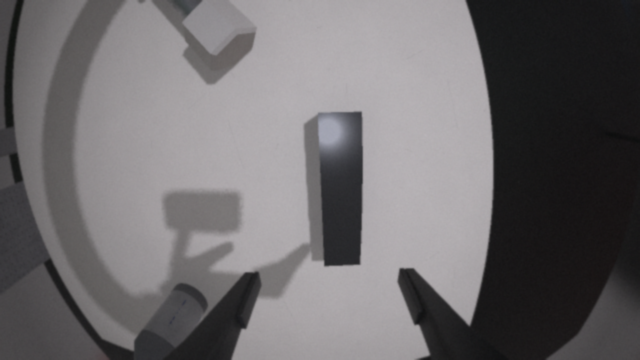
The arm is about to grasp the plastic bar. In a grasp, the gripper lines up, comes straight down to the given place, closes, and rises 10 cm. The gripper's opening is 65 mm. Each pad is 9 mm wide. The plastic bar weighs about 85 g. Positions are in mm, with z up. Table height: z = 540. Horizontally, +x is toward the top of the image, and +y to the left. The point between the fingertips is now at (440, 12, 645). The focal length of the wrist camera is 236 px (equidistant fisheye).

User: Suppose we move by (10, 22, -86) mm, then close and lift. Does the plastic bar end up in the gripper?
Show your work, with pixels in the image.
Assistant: Open fingertips: (259, 197) and (341, 195)
Their height above the table: 19 mm
Way in: a finger hits the plastic bar at (344, 192).
Answer: No.
